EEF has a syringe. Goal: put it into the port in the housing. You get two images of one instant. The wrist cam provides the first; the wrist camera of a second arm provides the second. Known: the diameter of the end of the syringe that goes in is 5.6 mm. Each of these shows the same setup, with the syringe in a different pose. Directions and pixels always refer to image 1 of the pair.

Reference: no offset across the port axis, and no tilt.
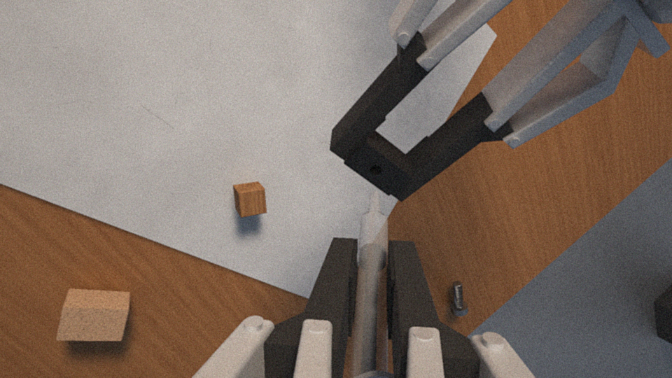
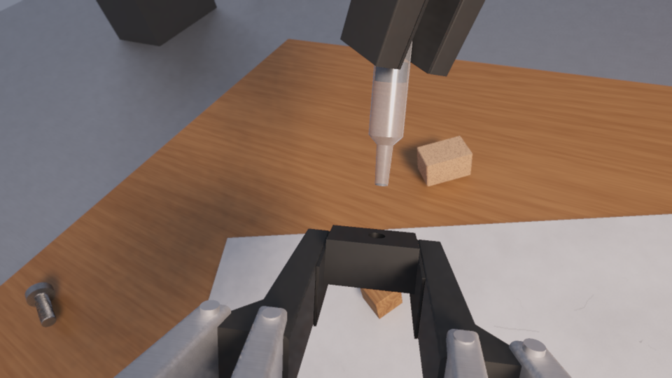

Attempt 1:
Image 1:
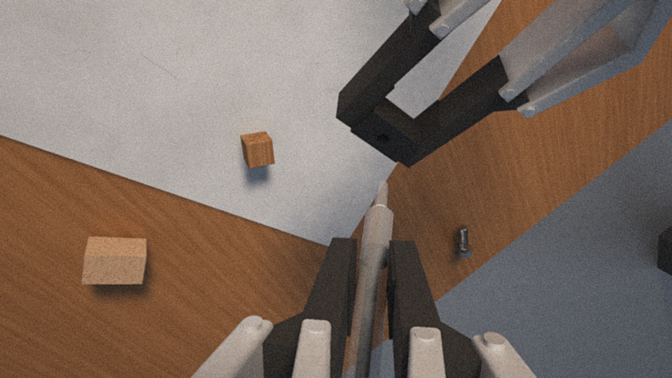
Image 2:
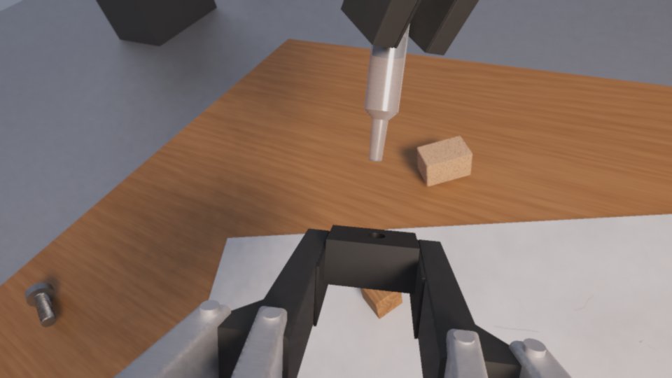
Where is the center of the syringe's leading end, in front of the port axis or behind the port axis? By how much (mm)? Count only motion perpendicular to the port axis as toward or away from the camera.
Behind, 3.0 mm

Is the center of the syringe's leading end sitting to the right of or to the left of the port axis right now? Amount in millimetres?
Right, 1.2 mm

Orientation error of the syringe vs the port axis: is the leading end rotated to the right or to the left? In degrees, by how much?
Right, 2.2 degrees

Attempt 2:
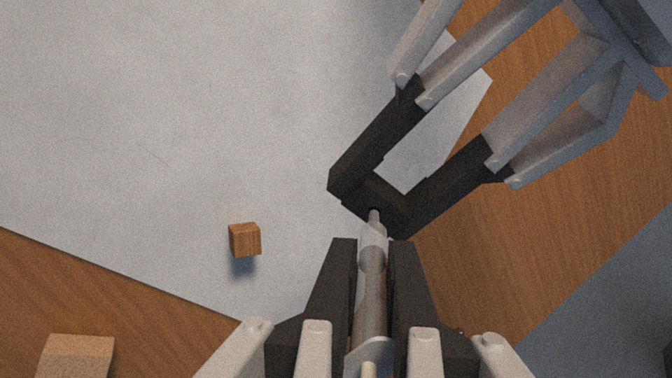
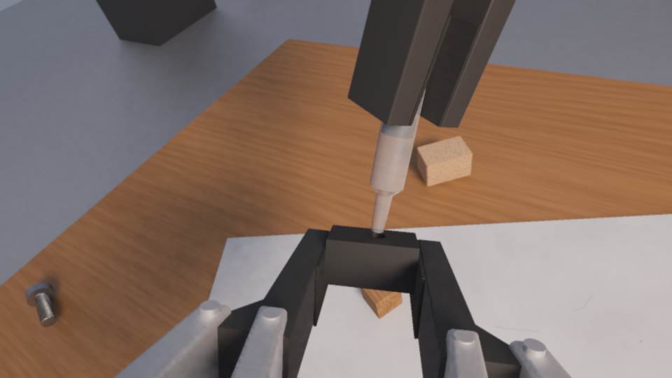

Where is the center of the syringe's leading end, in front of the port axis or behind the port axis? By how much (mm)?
In front, 0.1 mm

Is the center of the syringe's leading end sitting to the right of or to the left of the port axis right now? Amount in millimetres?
Right, 0.2 mm

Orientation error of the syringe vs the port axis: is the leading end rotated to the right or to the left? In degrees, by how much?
0.0 degrees

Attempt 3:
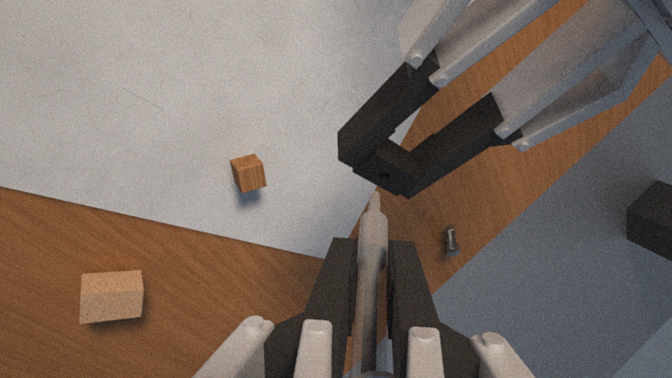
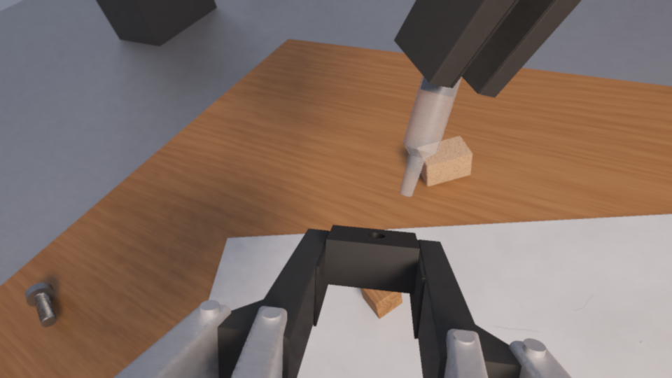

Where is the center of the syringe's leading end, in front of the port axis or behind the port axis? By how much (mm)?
In front, 6.9 mm

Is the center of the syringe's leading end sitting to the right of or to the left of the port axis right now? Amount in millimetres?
Left, 5.2 mm

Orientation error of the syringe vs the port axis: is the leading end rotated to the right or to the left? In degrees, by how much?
Right, 2.5 degrees
